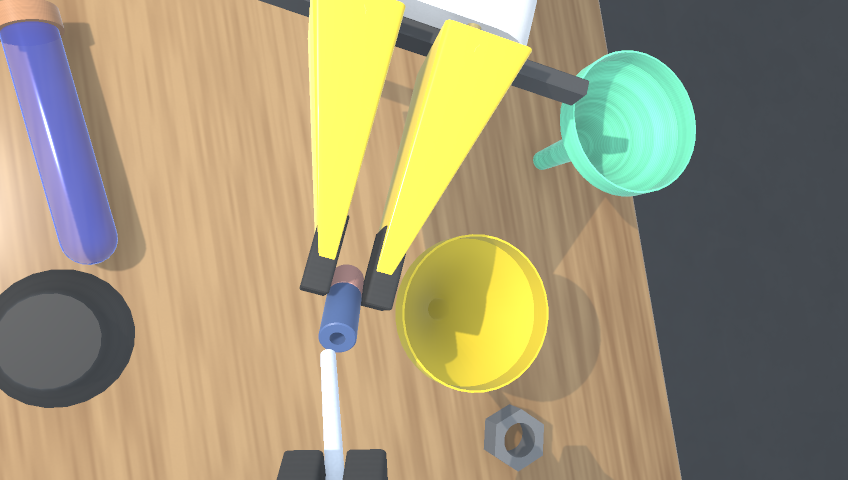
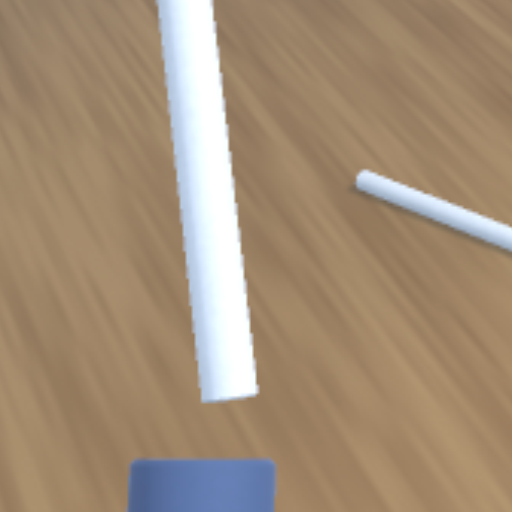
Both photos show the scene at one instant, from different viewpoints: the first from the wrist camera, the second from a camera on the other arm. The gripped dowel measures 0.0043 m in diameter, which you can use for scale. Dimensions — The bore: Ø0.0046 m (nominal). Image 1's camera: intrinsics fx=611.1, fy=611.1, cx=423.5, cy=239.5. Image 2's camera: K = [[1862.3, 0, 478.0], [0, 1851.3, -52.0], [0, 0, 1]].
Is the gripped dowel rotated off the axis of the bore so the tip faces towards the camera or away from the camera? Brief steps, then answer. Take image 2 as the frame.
If it were straight, the gripped dowel would be seen about 91° from end-on
It's seen about 89° from end-on
Its rear end leans 91 - 89 = 2° towards the camera, so its tip points away from the camera
So: Away

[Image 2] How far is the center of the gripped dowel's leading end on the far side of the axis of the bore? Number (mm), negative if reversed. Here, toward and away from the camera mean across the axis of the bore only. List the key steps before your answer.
Image 2: tip at [230, 399], bore at [203, 459]
Image 1: tip at [328, 354], bore at [337, 338]
Let g be the gap along the axis, d the offset away from image 2's camera, and s the offset to the right in image 2
s ≈ 1.9 mm
In image 2 it looks 4.5 mm out along the axis: 1.0 g + 0.01 d = 4.5
In image 1 it looks 4.8 mm out along the axis: 0.64 g + 0.77 d + 0.01 s = 4.8
Solving: g = 4.5 mm, d = 2.5 mm
So: 2.5

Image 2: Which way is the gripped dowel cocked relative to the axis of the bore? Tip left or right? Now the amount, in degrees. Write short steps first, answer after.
Tip at [230, 399]
30 mm back along its center line: [187, 25]
If it were straight, that would be at [242, 26]
The difference has a component of 55.2 px left
At about 12.35 px/mm, that's 55.2 / 12.35 = 4.5 mm
Its rear end leans asin(4.5 / 30) = 9° that way, so its tip points right
So: Right, 9°

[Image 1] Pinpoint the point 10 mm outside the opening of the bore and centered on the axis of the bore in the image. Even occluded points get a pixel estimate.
[333, 362]

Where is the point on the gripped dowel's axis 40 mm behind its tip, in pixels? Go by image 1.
[334, 468]

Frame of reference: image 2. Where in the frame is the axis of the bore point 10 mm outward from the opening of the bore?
[208, 326]

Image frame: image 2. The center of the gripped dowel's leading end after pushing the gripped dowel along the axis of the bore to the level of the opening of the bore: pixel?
[228, 459]

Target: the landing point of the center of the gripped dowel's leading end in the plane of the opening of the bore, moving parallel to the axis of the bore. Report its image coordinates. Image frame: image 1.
[329, 344]

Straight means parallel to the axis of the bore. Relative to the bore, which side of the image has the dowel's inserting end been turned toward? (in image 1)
Left

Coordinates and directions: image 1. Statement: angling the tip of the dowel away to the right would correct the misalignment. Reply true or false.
true

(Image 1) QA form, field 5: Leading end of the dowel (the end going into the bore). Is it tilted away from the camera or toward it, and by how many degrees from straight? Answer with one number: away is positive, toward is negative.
3°

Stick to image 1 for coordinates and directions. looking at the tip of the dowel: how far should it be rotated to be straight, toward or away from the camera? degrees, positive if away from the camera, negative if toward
-3°
